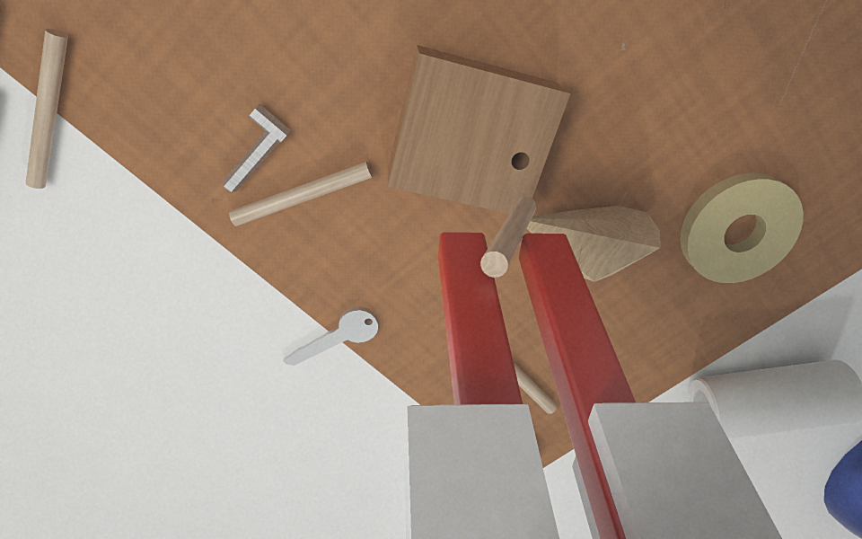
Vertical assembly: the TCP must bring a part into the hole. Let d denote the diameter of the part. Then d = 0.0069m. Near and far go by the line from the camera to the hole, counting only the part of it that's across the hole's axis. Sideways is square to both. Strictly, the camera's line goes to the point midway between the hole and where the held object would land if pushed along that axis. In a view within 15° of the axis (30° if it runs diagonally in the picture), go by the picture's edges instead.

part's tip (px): (526, 206)
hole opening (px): (520, 161)
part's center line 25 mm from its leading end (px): (515, 225)
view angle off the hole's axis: 22°
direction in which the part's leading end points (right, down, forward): [0.28, -0.34, 0.90]
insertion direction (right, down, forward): [-0.07, -0.50, 0.87]
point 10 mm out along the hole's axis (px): (525, 169)
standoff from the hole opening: 31.3 mm
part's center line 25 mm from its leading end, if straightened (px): (542, 238)
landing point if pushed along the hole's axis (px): (509, 175)
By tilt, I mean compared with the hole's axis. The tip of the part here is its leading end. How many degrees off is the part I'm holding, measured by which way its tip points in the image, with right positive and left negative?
12°
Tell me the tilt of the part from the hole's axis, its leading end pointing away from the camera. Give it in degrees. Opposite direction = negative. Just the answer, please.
18
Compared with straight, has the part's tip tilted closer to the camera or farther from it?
Farther from the camera.
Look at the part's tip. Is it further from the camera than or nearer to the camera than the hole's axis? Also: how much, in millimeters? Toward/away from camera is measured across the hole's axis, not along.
2.9 mm further
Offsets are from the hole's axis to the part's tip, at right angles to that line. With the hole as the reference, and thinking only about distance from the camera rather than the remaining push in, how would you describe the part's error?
Further from the camera than the target
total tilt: 22°
